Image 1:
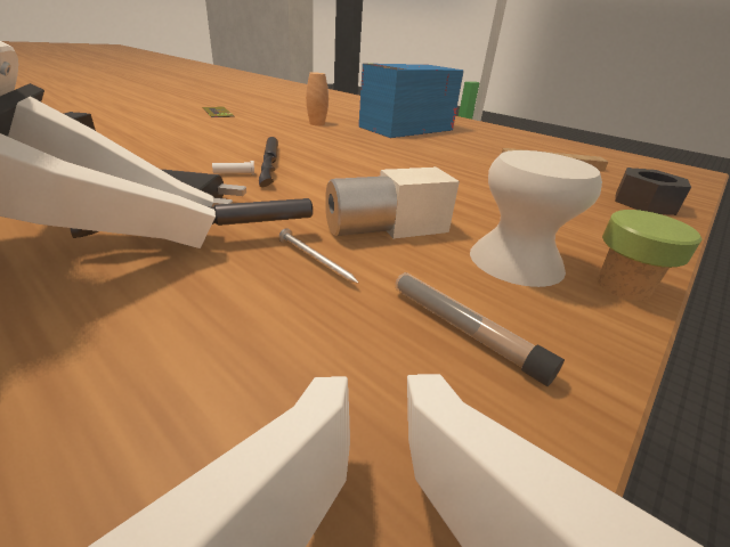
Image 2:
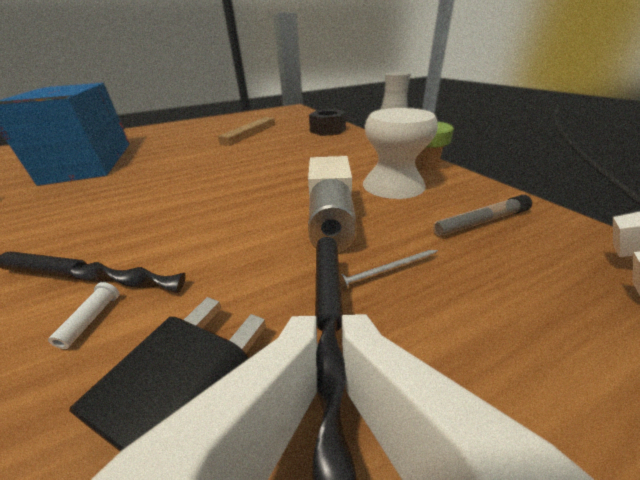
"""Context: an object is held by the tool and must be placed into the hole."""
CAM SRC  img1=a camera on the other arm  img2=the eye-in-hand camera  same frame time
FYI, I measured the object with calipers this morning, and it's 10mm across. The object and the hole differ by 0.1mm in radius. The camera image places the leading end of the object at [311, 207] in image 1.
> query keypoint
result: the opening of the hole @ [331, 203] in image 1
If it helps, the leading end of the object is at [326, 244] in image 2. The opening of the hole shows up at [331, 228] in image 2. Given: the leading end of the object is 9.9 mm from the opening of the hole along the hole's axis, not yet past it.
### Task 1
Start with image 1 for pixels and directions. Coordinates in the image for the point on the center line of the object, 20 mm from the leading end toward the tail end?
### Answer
[271, 210]

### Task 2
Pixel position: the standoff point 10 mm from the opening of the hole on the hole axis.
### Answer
[312, 205]

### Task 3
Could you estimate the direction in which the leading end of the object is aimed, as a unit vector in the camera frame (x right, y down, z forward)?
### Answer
[0.93, -0.13, 0.33]

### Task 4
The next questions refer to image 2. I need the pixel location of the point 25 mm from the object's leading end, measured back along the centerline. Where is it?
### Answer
[327, 281]

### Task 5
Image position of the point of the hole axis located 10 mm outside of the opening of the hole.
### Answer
[332, 239]

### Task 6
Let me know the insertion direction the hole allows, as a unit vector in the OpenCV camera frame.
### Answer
[0.00, -0.58, 0.81]

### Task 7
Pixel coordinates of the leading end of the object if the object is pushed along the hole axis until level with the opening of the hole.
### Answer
[326, 232]

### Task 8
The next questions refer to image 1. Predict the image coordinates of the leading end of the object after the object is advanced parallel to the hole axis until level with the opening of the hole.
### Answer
[329, 206]

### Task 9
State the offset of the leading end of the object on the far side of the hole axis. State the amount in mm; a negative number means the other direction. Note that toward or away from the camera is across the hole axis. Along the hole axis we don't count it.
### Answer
3

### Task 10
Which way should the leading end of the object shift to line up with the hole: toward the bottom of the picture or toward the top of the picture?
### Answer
up

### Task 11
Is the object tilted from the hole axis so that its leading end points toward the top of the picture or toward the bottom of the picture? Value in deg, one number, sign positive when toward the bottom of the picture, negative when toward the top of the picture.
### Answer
0

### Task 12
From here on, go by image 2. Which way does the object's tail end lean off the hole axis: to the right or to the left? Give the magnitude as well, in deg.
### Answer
0°

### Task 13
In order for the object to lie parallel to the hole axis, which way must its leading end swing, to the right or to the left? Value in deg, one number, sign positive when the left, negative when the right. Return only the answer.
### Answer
0
